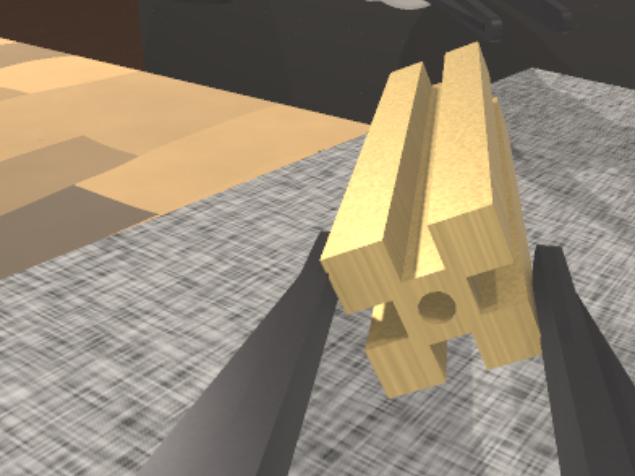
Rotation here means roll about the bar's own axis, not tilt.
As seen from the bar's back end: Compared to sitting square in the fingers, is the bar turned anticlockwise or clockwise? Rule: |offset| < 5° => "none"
anticlockwise

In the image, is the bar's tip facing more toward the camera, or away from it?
away

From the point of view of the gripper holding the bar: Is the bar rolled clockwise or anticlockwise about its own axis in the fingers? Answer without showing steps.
anticlockwise

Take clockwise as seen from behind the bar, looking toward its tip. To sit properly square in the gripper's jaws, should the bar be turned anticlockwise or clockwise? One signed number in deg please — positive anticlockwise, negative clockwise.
-24
